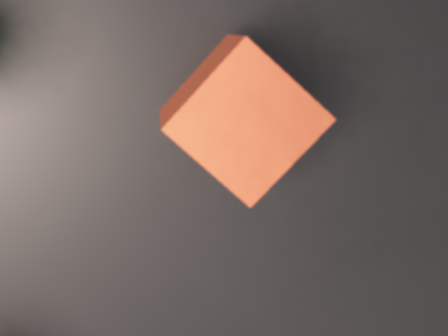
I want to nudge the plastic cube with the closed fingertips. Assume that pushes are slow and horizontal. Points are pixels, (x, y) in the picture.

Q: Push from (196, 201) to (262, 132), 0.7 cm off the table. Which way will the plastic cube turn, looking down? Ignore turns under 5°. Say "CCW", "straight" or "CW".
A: CCW
